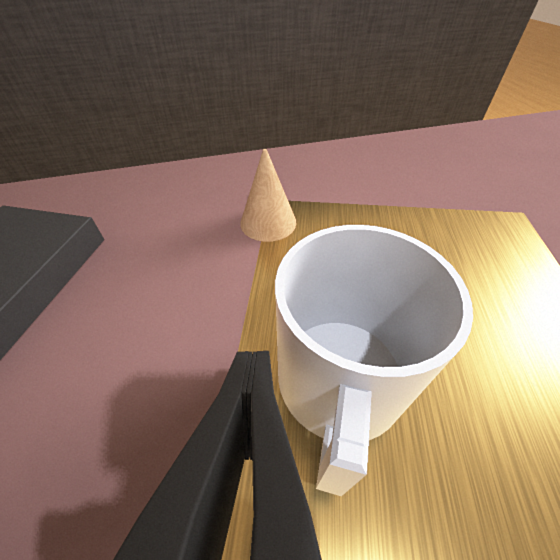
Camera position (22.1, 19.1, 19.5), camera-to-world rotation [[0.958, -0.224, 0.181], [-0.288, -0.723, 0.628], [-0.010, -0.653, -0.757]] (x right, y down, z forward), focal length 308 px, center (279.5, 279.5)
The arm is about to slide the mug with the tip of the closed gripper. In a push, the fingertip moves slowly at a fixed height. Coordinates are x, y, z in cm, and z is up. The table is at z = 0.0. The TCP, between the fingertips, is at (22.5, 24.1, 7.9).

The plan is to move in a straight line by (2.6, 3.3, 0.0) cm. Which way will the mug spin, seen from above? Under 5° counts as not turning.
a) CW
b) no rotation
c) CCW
a

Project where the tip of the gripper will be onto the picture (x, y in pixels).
(292, 299)

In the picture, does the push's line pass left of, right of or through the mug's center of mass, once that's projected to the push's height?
Left of it

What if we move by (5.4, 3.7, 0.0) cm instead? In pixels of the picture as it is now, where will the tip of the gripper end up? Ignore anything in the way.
(342, 279)

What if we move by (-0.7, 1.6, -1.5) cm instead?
(234, 364)

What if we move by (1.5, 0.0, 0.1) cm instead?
(290, 367)

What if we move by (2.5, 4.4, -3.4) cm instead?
(282, 321)
